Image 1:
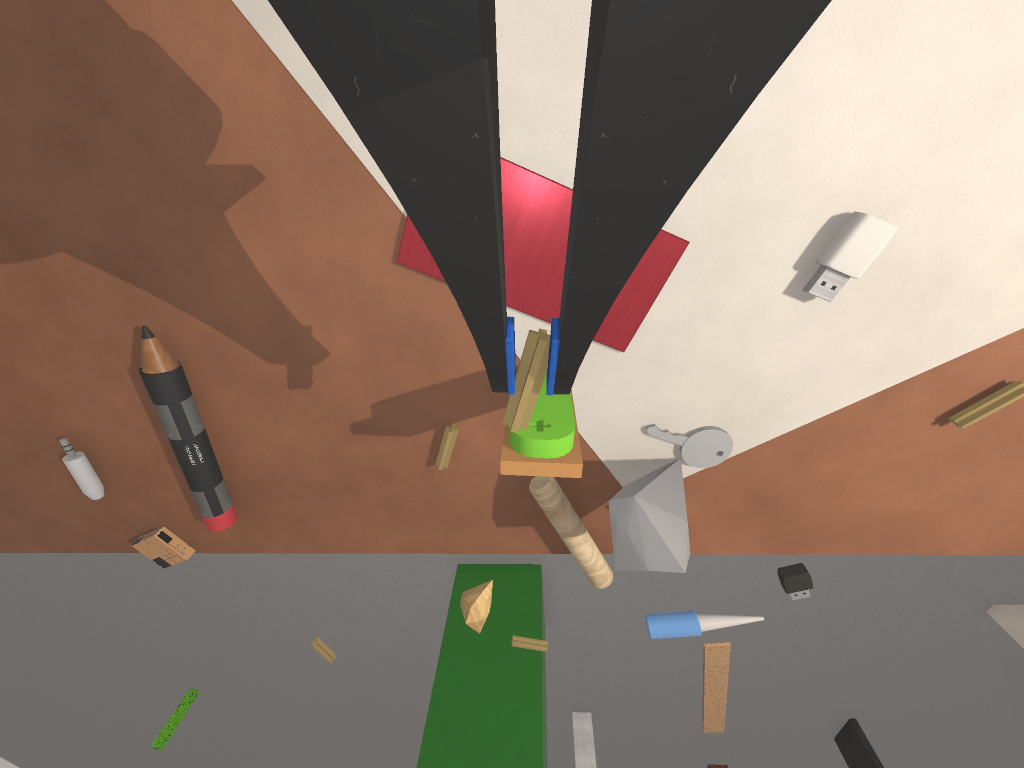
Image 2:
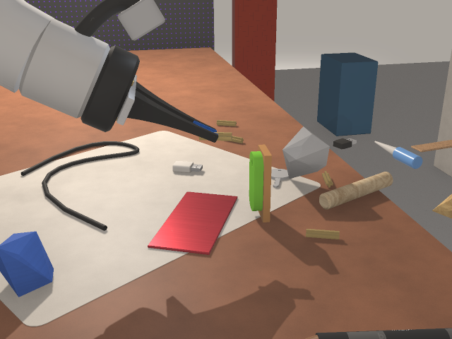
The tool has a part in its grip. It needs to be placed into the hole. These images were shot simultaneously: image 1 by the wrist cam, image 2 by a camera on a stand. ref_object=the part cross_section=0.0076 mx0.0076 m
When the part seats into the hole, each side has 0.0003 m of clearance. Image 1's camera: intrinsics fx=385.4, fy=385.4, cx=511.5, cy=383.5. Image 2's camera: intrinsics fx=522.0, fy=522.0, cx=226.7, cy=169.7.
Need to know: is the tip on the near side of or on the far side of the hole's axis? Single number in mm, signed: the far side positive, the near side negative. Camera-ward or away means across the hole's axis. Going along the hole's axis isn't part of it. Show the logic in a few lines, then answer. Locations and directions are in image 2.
Image 2: tip at (231, 136), hole at (252, 162)
Image 1: tip at (514, 424), hole at (539, 425)
Let g be the gap along the axis, d the offset away from image 2's camera, and s the offset downward in image 2
s ≈ -25.1 mm
In image 2 it looks 17.3 mm out along the axis: 0.98 g + 0.17 d = 17.3
In image 1 it looks -7.5 mm across the axis (right is positive): 0.93 d - 0.38 s = -7.5
Solving: g = 20.8 mm, d = -18.3 mm
=> -18.3

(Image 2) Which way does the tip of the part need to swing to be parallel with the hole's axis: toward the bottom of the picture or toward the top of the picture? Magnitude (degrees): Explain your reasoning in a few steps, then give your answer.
Tip at (231, 136)
10 mm back along its center line: (220, 136)
If it were straight, that would be at (220, 137)
The difference has a component of 0.9 px toward the top of the picture
At about 1.09 px/mm, that's 0.9 / 1.09 = 0.8 mm
Its rear end leans asin(0.8 / 10) = 5° that way, so its tip points toward the bottom of the picture
=> Up, 5°

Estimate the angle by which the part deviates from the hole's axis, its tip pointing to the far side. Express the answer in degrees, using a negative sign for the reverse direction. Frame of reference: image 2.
-13

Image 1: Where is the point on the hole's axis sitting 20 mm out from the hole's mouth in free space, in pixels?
(542, 380)

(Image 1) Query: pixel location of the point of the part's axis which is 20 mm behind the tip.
(532, 367)

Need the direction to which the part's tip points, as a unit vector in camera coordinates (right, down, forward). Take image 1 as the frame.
[-0.24, 0.84, 0.49]

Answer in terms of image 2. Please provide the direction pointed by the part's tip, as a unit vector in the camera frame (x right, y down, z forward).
[0.99, 0.04, -0.10]

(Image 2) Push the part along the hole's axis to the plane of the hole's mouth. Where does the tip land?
(254, 135)

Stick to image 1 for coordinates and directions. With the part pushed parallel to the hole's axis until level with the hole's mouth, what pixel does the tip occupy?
(514, 477)
